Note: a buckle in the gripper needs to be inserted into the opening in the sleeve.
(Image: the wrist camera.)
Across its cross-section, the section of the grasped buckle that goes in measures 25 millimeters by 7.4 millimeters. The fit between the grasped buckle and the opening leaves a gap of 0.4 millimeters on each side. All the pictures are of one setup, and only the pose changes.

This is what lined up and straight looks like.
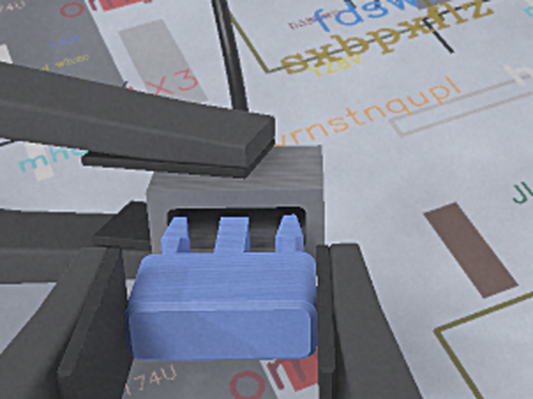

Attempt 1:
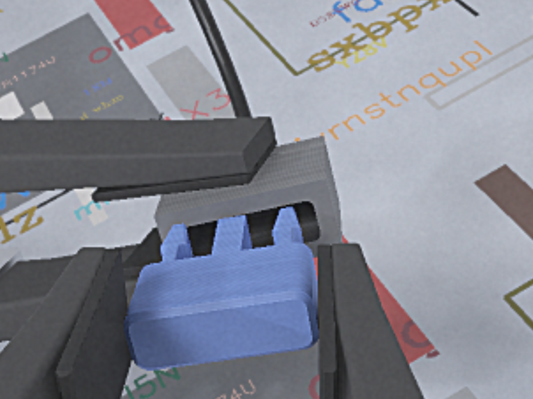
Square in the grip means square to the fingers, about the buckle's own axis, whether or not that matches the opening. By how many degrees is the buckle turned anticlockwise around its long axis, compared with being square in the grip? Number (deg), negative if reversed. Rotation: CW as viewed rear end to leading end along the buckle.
8

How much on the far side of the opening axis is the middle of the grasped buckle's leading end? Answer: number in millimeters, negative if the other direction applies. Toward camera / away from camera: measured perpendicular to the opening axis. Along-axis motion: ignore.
-0.6

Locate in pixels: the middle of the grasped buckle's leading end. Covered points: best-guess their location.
(236, 234)

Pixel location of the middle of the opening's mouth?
(249, 234)

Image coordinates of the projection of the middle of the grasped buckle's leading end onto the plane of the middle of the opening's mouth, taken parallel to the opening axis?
(236, 229)

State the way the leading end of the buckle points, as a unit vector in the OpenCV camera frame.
[0.01, -0.48, 0.88]

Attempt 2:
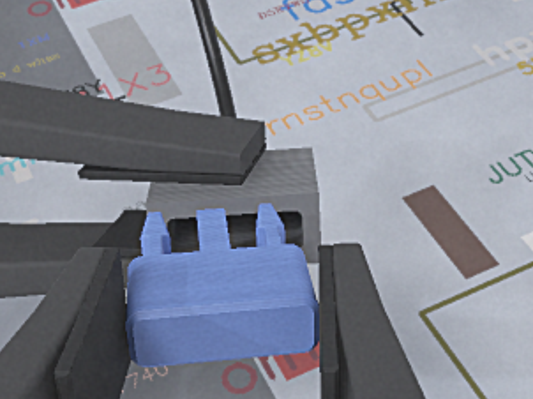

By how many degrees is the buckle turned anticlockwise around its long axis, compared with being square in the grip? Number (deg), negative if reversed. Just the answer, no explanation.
0

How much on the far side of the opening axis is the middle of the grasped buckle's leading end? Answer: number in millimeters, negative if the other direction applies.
-4.5

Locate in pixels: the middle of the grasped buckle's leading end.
(211, 226)

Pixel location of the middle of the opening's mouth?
(235, 234)

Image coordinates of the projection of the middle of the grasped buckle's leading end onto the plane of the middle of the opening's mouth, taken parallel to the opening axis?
(212, 211)

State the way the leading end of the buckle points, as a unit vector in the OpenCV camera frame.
[-0.13, -0.53, 0.84]

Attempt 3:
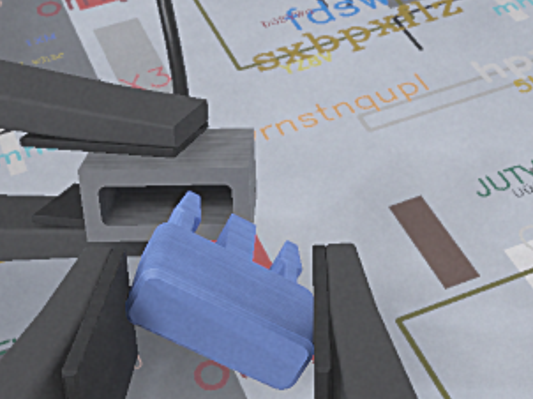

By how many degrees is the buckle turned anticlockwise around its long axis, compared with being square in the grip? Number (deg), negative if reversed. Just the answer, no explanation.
-30

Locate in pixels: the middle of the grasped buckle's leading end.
(235, 234)

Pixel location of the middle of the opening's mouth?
(166, 205)

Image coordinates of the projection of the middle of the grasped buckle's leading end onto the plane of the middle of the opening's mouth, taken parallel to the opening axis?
(238, 209)

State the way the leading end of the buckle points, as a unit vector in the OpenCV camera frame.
[0.01, -0.48, 0.88]

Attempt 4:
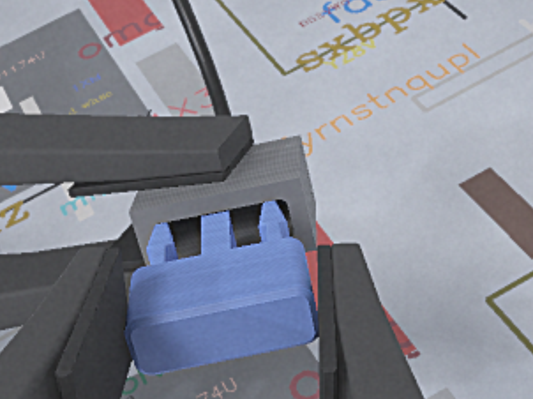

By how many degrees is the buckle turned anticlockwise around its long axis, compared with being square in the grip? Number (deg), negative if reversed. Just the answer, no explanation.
9

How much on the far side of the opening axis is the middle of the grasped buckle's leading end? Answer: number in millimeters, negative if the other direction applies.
-1.7

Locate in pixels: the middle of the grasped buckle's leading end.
(219, 230)

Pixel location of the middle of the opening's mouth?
(223, 231)

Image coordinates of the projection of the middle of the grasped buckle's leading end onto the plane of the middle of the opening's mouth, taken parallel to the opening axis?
(220, 222)

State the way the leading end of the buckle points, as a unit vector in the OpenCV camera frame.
[-0.09, -0.50, 0.86]
